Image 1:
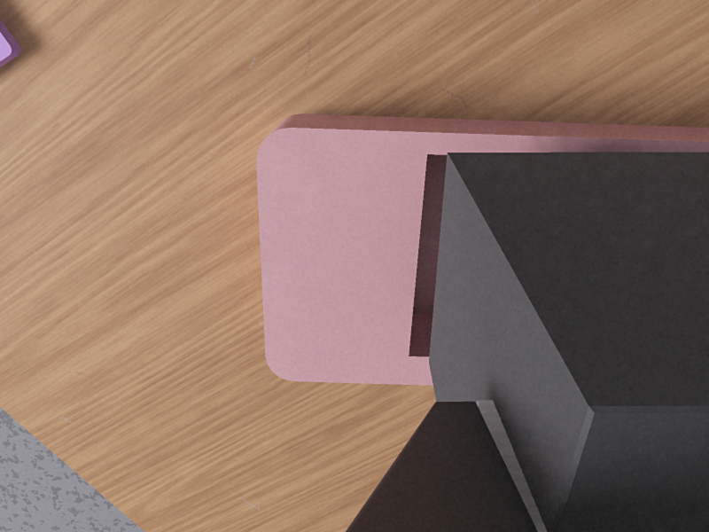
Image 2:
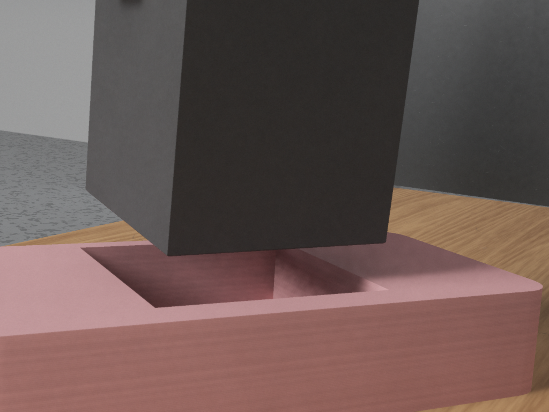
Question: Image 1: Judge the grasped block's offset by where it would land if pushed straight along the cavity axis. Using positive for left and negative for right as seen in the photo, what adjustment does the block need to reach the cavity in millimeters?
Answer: +2 mm
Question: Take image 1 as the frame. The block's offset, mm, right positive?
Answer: 2 mm
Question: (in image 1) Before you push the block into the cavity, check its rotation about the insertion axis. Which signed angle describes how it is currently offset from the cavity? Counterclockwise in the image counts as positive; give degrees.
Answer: +2°
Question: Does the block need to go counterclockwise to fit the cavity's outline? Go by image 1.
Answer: No
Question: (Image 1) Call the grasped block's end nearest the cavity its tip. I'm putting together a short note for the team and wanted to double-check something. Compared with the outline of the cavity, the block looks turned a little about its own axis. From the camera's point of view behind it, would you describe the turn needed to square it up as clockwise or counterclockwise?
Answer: Clockwise
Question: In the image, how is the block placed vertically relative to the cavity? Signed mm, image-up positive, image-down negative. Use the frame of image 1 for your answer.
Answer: +5 mm
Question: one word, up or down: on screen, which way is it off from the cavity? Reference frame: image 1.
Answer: up
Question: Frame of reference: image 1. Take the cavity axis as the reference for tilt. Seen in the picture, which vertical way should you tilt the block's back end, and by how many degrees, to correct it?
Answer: Up, 5°
